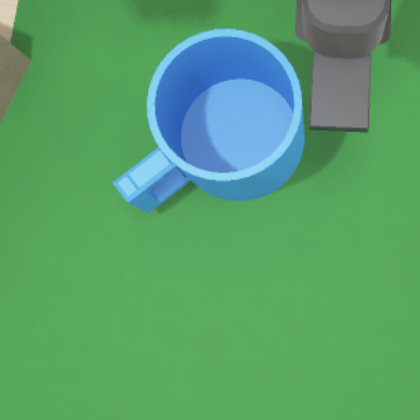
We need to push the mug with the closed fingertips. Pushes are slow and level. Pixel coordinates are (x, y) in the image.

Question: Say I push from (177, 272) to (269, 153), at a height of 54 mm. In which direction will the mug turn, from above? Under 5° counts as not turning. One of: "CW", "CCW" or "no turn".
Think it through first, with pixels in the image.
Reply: In the image, it goes mostly up.
The center of mass is at (224, 131). Projected to the push's height, it's at (220, 125).
The push's line passes right of the center of mass.
Pushing up, right of the center of mass, turns it counterclockwise.
Answer: CCW
